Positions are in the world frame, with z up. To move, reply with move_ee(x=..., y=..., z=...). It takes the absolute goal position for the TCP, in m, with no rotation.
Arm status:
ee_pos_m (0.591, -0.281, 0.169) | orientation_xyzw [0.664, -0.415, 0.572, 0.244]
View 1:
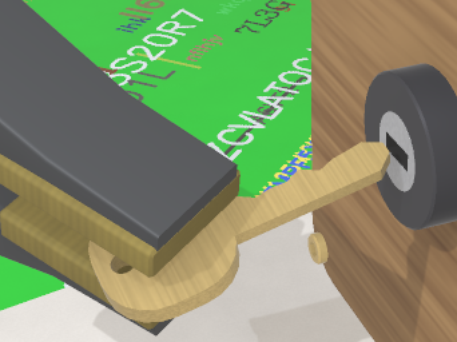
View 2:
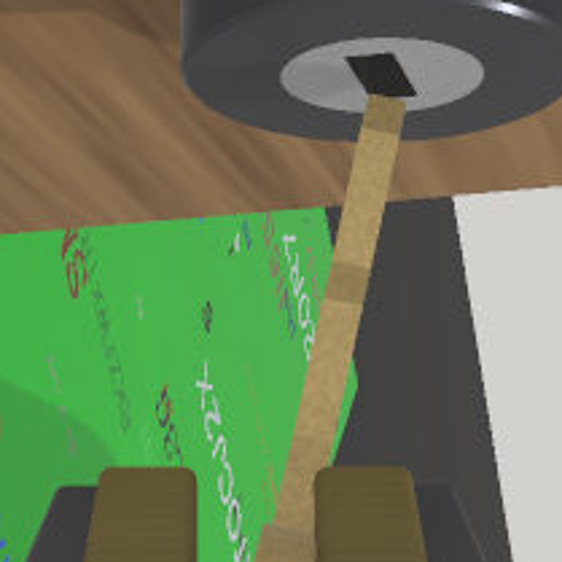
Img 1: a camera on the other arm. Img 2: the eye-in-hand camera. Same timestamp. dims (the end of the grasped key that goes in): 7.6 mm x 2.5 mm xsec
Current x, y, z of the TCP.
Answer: (0.591, -0.281, 0.169)
